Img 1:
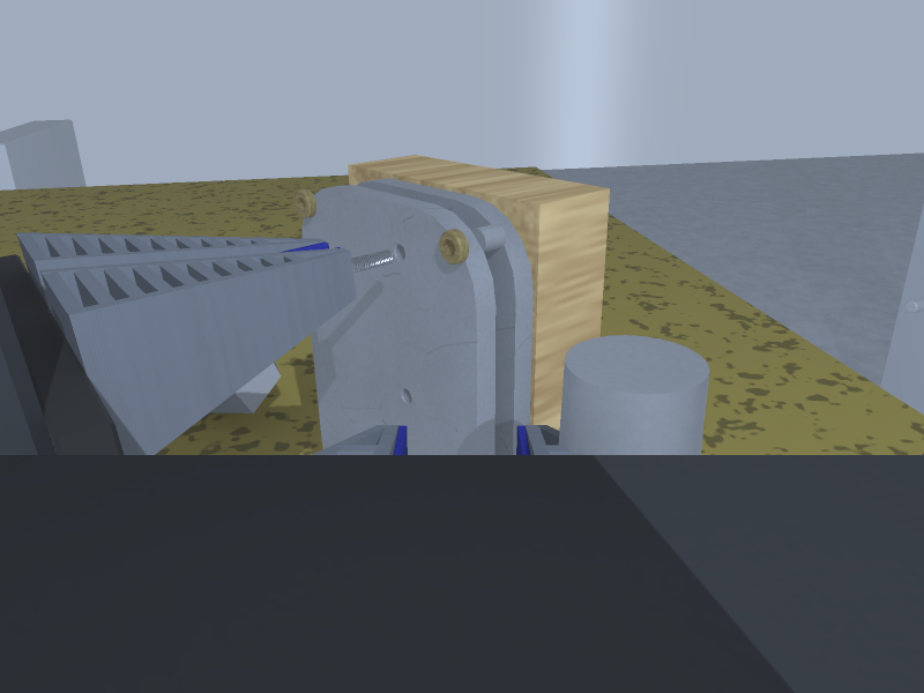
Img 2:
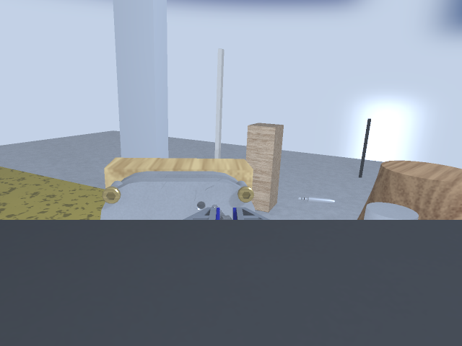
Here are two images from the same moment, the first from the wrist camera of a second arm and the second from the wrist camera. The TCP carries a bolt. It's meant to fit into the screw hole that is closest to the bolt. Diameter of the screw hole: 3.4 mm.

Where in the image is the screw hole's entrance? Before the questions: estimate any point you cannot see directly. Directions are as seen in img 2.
[201, 205]

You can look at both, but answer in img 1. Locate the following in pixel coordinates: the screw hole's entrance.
[399, 252]

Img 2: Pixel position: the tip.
[214, 207]

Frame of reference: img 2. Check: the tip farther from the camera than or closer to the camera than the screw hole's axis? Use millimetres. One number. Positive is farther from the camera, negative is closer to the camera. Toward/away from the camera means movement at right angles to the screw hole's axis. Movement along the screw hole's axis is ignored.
-0.5

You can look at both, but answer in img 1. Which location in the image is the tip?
[388, 256]

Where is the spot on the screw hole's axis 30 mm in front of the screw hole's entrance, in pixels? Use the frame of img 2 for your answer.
[205, 238]

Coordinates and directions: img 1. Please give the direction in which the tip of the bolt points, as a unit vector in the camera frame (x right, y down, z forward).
[0.63, -0.26, 0.73]

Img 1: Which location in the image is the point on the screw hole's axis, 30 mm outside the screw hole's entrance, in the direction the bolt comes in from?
[276, 283]

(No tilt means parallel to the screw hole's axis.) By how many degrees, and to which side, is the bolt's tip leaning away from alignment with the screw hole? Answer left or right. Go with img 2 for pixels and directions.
9 degrees, left

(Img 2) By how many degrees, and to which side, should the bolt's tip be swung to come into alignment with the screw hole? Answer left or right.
9 degrees, right

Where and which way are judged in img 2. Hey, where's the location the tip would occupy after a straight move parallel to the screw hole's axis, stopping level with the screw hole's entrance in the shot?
[212, 202]

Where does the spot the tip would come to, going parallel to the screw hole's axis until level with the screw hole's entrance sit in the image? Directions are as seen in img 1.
[413, 250]

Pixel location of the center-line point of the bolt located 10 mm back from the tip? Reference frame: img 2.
[220, 216]

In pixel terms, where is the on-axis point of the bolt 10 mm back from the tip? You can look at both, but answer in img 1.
[353, 265]

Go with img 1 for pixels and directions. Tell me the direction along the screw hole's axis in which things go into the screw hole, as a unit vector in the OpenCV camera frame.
[0.74, -0.27, 0.61]
